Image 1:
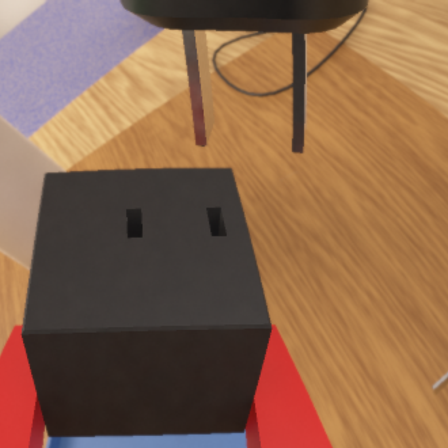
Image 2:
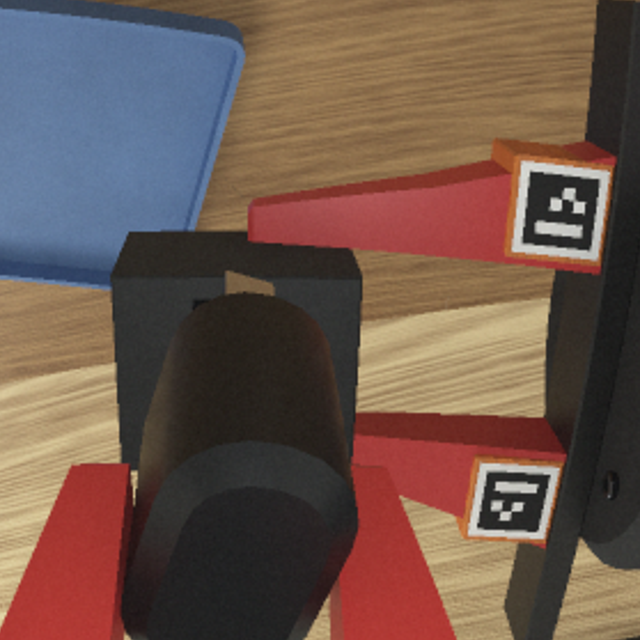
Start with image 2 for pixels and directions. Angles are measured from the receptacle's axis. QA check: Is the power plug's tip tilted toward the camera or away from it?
The tip is tilted 7° toward the camera.
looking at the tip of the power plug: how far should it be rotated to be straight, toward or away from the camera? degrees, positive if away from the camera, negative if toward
+7°
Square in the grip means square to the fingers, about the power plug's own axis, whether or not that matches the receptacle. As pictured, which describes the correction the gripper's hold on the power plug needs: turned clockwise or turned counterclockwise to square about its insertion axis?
It needs to be turned counterclockwise.
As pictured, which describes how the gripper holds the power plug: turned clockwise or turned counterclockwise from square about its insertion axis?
It's held turned clockwise from square.
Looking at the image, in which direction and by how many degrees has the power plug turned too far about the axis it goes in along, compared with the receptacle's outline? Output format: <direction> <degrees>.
clockwise 17
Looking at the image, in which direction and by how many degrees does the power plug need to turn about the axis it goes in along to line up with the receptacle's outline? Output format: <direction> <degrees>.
counterclockwise 17
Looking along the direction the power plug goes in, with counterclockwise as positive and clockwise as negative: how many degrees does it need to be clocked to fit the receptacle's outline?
17°
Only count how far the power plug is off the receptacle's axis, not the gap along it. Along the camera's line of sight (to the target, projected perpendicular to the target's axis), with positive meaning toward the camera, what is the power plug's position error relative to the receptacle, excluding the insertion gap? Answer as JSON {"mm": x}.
{"mm": 9.9}
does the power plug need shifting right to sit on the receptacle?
no
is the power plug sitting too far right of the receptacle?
yes
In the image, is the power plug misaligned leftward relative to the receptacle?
No
